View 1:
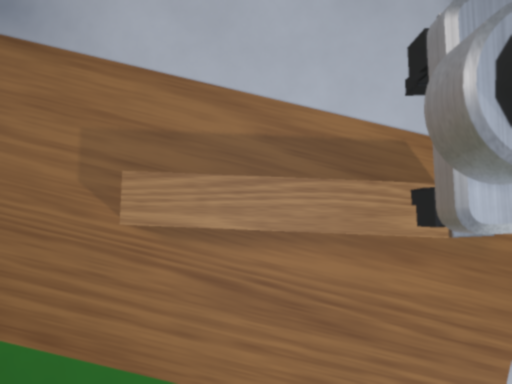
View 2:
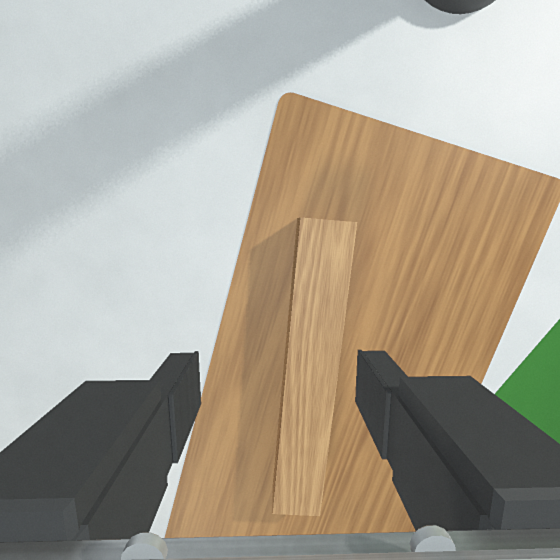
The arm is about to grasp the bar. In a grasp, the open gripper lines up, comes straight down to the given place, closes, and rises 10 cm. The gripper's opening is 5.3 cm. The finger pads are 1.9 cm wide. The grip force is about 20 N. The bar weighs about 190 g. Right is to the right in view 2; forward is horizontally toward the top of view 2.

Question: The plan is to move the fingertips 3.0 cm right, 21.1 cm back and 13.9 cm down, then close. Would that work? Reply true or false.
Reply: false
